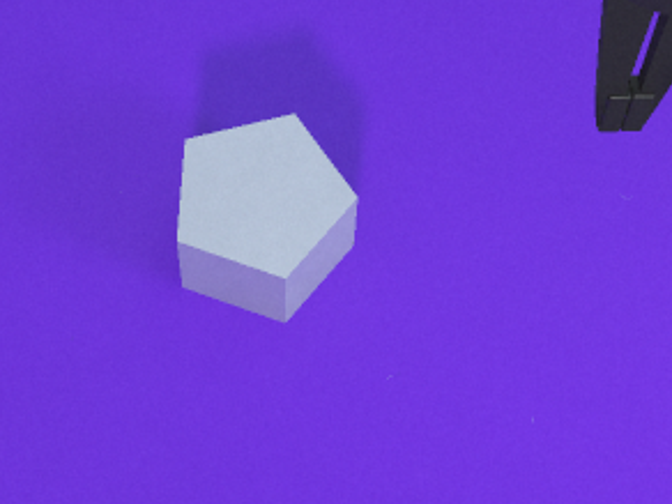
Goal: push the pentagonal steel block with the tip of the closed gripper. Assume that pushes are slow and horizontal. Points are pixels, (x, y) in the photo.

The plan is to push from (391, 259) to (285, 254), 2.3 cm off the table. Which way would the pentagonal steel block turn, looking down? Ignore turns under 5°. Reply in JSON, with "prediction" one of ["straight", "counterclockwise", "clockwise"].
{"prediction": "clockwise"}
